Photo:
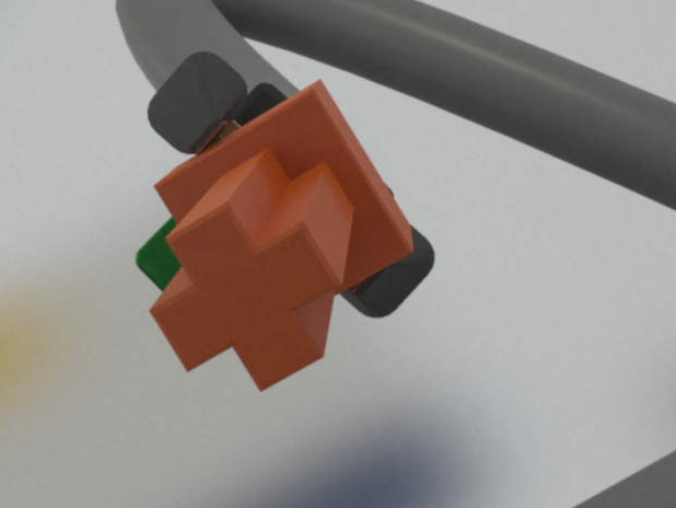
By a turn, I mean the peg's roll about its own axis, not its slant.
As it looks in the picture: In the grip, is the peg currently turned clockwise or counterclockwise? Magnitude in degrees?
17° clockwise

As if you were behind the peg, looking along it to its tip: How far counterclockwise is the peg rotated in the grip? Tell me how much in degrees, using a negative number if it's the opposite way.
17

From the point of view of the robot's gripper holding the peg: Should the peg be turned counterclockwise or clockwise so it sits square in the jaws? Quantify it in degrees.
17° clockwise

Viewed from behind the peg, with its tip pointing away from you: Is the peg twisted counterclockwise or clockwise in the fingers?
counterclockwise
